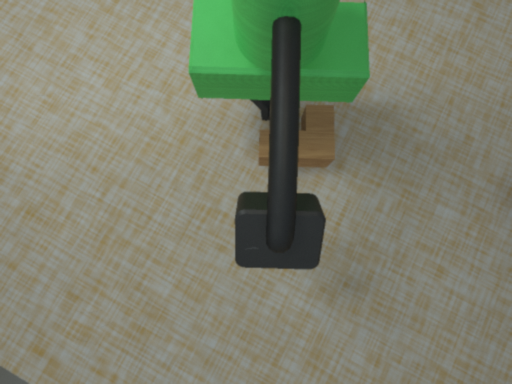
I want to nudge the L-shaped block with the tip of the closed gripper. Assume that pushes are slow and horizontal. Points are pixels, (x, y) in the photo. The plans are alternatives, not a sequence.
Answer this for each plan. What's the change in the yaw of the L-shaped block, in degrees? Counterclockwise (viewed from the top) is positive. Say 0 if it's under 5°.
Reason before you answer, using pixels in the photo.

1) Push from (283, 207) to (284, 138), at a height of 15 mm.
Center of mass: (300, 142)
Looking along the push, its line passes 16 mm left of the center of mass.
Pushing on the left turns it clockwise.
Answer: -24

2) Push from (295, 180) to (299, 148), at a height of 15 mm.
Center of mass: (300, 142)
Looking along the push, its line passes 1 mm left of the center of mass.
That leaves almost no lever to turn it.
Answer: 0
